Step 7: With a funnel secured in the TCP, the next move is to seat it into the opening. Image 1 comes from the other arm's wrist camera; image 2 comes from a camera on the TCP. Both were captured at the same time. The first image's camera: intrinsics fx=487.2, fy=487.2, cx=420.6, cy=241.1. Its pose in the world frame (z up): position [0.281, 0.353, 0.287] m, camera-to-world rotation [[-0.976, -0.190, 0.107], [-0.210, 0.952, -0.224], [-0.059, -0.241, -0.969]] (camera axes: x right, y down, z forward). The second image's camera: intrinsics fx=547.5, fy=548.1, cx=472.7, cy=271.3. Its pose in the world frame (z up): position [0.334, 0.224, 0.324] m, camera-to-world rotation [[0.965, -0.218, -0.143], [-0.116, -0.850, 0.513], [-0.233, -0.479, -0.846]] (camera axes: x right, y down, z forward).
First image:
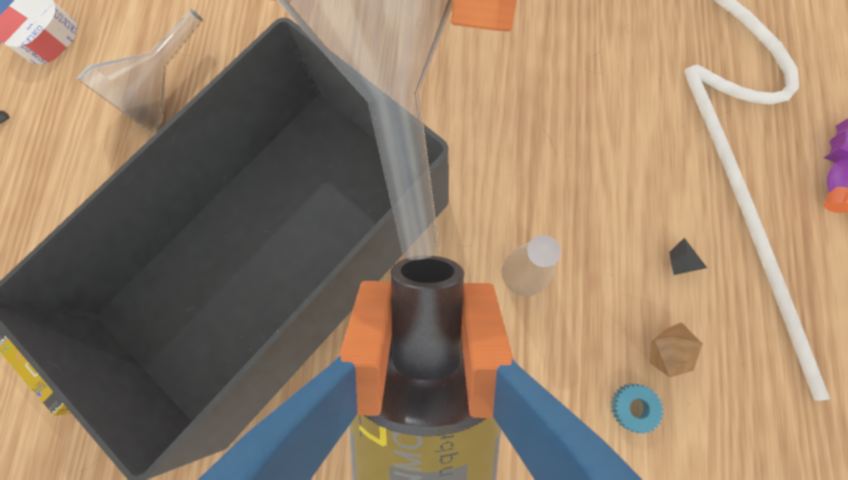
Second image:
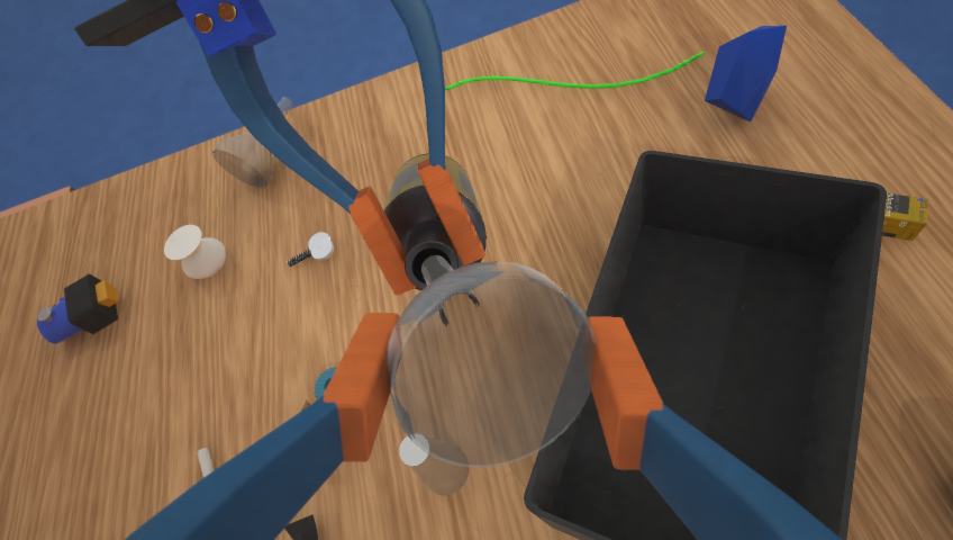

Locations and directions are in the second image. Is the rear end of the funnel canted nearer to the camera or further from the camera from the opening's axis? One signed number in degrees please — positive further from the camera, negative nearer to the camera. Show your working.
Leading end at [434, 268]
50 mm back along its center line: [468, 325]
If it were straight, that would be at [435, 332]
The difference has a component of 4.9 px nearer to the camera
At about 3.31 px/mm, that's 4.9 / 3.31 = 1.5 mm
Its rear end leans asin(1.5 / 50) = 2° that way, so its leading end points further from the camera
=> -2
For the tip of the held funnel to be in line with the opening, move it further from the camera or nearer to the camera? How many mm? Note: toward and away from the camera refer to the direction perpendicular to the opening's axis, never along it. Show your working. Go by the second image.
The second image: leading end at [434, 268], opening at [431, 266]
The first image: leading end at [421, 252], opening at [427, 270]
Let g be the gap along the axis, d the offset away from the second image's camera, and s the offset to the right in the second image
s ≈ 1.2 mm
In the second image it looks 0.5 mm out along the axis: 0.34 g + 0.94 d - 0.01 s = 0.5
In the first image it looks 4.7 mm out along the axis: 0.89 g + 0.41 d + 0.19 s = 4.7
Solving: g = 5.7 mm, d = -1.5 mm
=> 1.5 mm further
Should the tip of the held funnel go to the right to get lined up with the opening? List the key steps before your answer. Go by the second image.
Leading end at [434, 268], opening at [431, 266]
Gap along the axis ≈ 5.7 mm
Pushed straight in, it lands at [434, 262]
Its miss has a component of 3.3 px to the right
Scale that way ≈ 2.74 px/mm
Offset = 3.3 / 2.74 = 1.2 mm
=> no
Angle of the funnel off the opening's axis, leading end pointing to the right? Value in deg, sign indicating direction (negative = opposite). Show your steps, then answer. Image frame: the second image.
Leading end at [434, 268]
50 mm back along its center line: [468, 325]
If it were straight, that would be at [435, 332]
The difference has a component of 33.1 px to the right
At about 3.68 px/mm, that's 33.1 / 3.68 = 9.0 mm
Its rear end leans asin(9.0 / 50) = 10° that way, so its leading end points to the left
=> -10
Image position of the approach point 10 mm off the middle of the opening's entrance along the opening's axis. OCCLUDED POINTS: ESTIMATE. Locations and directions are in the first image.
[428, 235]
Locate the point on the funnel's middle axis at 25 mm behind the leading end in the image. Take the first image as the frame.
[404, 157]
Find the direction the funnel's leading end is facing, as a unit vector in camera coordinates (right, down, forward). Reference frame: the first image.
[0.17, 0.92, 0.34]
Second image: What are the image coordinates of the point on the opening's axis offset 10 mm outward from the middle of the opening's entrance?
[431, 276]
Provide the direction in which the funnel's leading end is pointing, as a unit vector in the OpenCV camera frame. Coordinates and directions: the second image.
[-0.25, -0.32, 0.91]
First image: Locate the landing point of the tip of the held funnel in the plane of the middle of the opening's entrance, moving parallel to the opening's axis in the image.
[421, 271]
